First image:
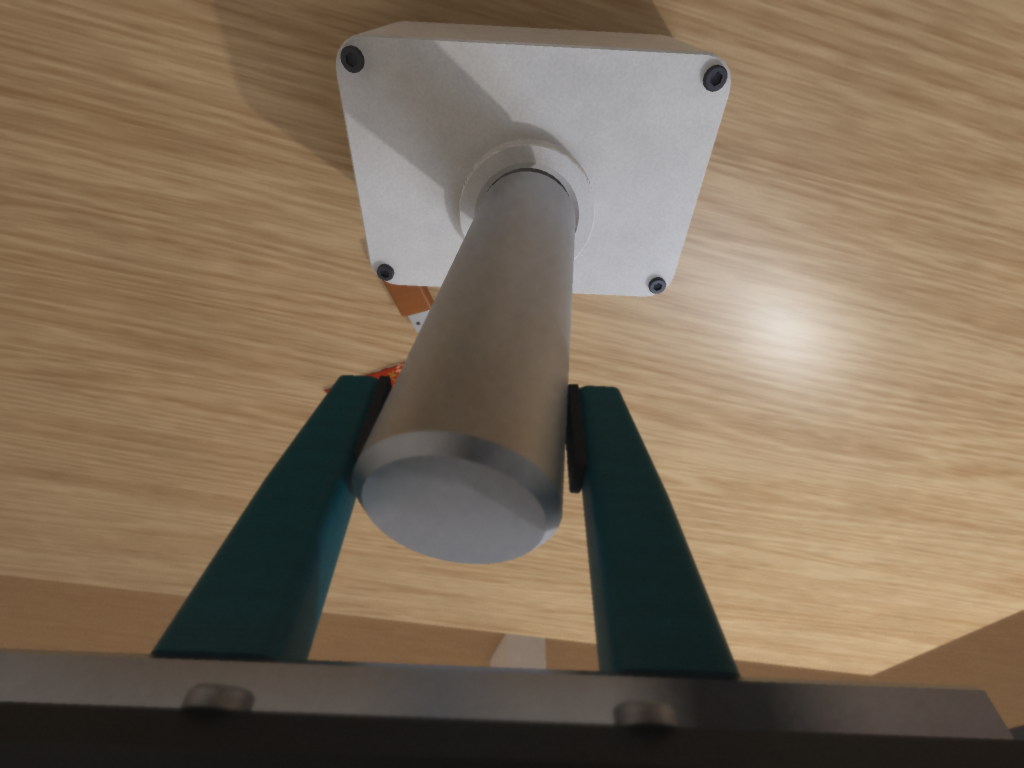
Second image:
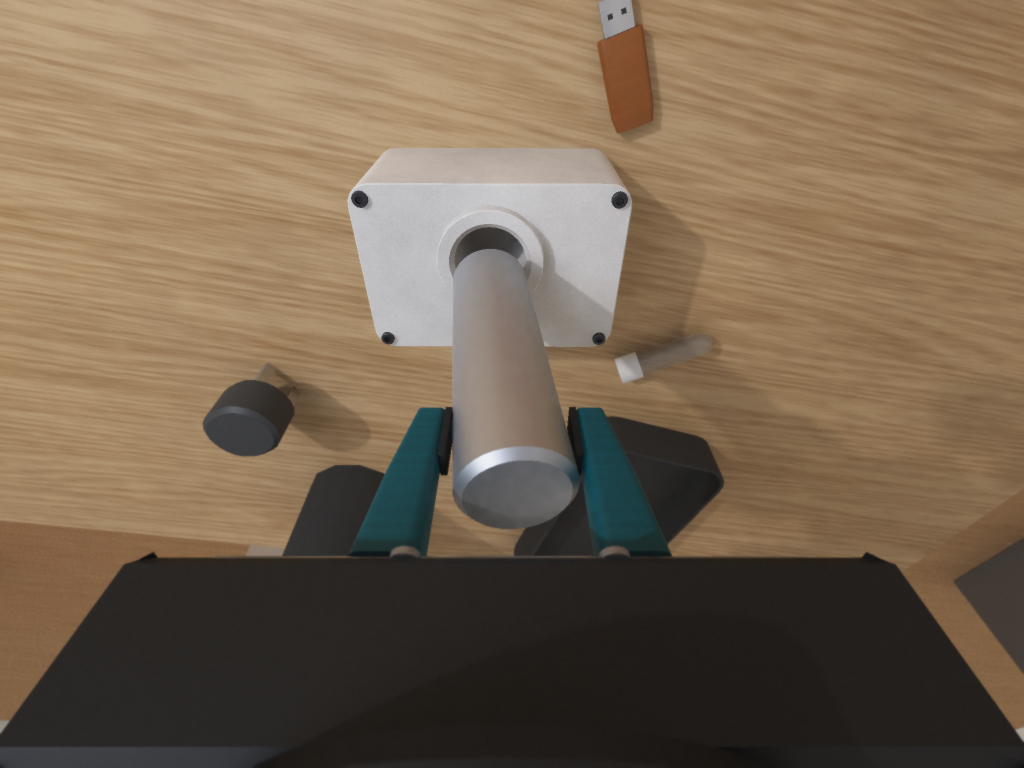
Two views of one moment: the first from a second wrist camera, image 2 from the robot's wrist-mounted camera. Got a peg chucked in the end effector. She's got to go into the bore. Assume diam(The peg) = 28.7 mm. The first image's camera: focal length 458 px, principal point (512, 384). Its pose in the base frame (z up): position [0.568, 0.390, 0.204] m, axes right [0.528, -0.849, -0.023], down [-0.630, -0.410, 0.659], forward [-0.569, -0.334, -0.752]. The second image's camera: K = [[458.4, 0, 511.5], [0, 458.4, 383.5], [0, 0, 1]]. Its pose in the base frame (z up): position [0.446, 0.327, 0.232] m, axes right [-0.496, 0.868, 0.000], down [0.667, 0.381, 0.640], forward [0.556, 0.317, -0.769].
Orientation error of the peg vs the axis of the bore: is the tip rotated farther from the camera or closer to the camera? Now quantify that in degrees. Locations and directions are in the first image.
0 degrees

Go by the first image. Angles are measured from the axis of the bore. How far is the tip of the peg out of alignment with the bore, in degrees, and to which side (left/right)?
6 degrees, right

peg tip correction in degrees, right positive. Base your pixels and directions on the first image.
-6

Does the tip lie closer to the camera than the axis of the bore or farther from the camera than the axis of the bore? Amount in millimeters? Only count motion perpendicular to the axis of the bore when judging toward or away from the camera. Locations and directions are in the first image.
closer, 3.0 mm
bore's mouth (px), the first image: (526, 218)
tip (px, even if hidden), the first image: (527, 220)
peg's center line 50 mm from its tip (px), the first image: (505, 308)
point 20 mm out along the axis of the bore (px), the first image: (526, 245)
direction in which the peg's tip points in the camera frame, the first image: [0.12, -0.65, 0.75]
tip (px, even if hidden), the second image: (489, 281)
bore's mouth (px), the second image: (490, 264)
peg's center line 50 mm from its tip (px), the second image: (499, 357)
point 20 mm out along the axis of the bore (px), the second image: (488, 288)
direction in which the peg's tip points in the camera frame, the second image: [-0.10, -0.64, 0.76]
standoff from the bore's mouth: 8.9 mm
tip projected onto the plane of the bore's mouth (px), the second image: (490, 271)
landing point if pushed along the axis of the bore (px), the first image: (527, 208)
